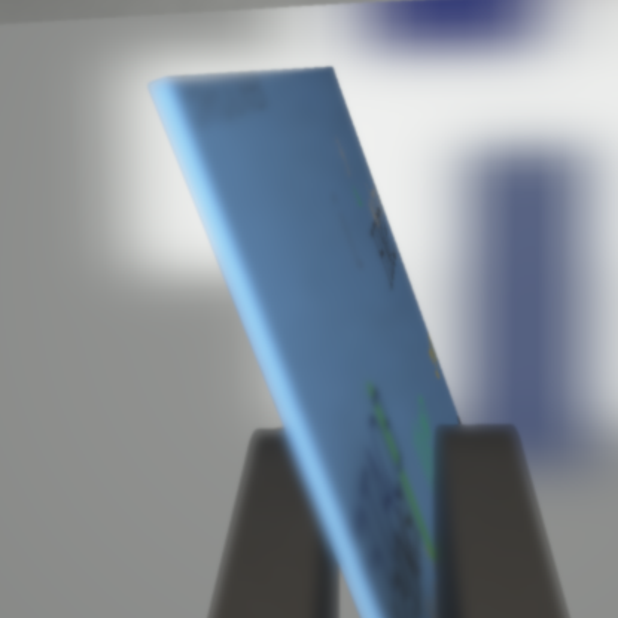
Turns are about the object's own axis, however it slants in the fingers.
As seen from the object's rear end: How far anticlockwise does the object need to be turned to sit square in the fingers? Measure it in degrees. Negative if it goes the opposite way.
-19
